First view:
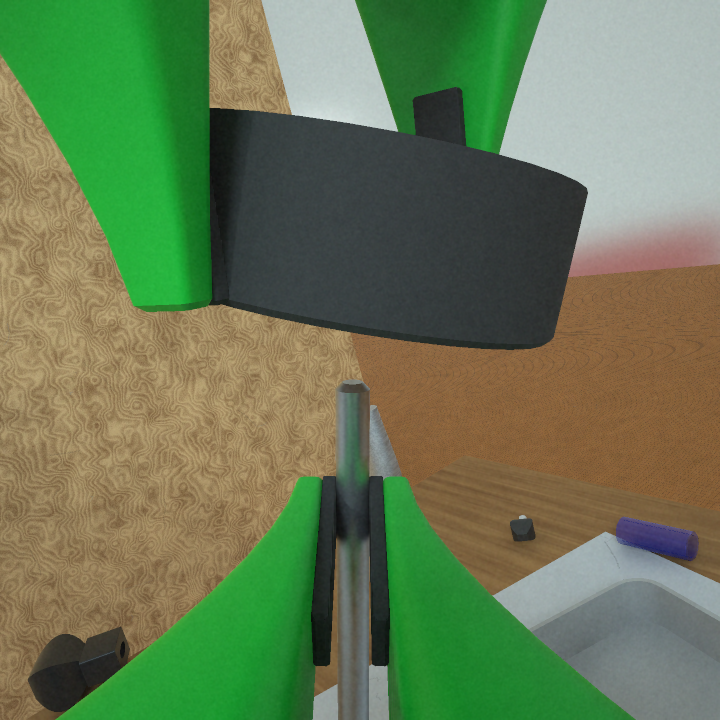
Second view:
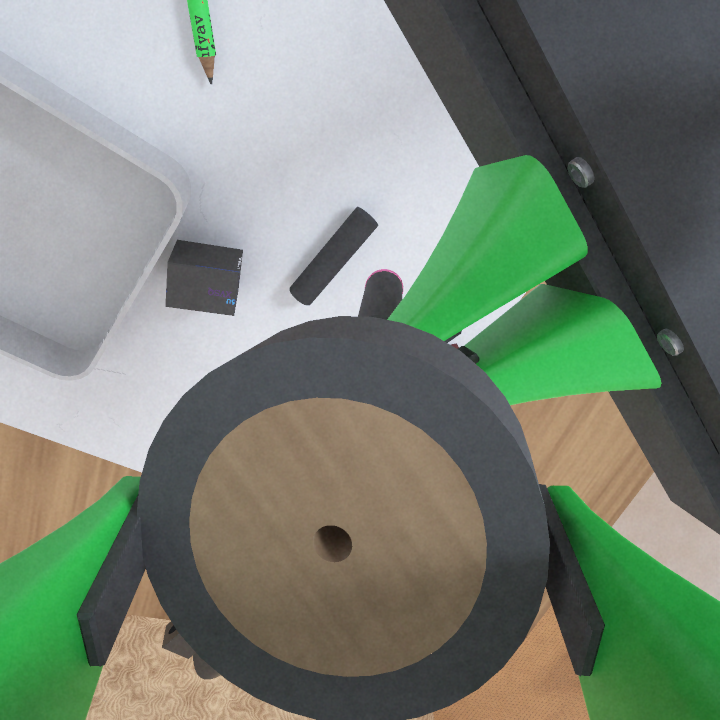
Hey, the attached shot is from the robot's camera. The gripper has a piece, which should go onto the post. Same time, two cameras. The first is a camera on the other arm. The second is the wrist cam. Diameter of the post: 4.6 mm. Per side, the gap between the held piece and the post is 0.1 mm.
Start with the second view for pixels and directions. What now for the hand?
Tilt the piece's rear end 6° to the right and 7° away from the viewer, pivoting on its leading end. Then guide it straight on.
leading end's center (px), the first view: (352, 302)
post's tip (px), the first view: (352, 381)
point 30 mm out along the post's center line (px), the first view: (351, 146)
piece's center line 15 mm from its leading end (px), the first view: (372, 185)
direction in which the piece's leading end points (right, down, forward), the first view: [-0.17, 0.97, 0.20]
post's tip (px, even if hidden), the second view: (362, 450)
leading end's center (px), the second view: (357, 484)
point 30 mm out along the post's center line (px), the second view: (345, 571)
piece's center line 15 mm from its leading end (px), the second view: (337, 532)
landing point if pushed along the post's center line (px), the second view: (361, 450)
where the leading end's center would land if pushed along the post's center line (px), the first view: (352, 381)
